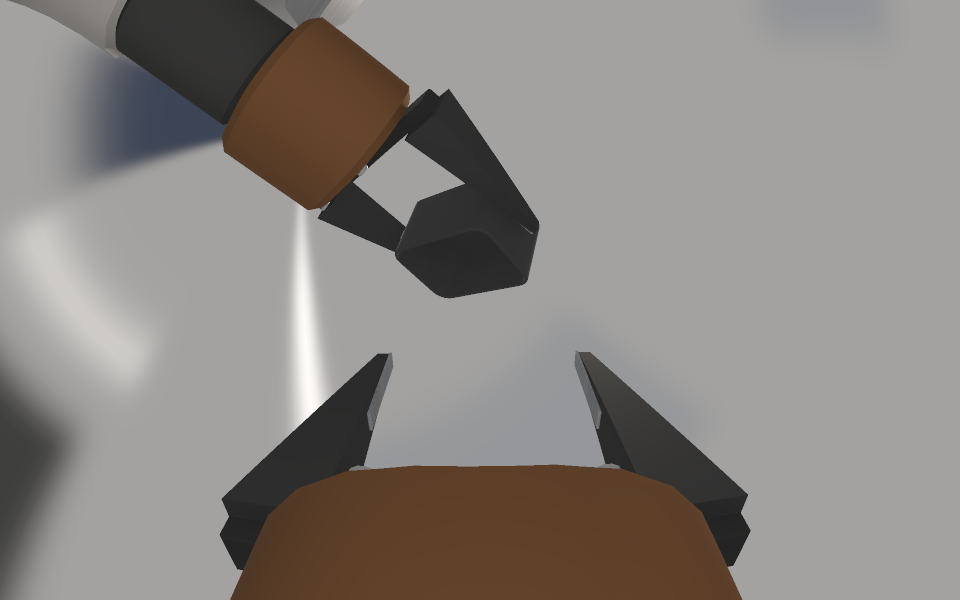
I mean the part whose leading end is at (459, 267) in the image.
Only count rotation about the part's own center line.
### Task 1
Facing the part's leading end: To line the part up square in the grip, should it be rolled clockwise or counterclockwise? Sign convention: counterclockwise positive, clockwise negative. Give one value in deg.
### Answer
11.4
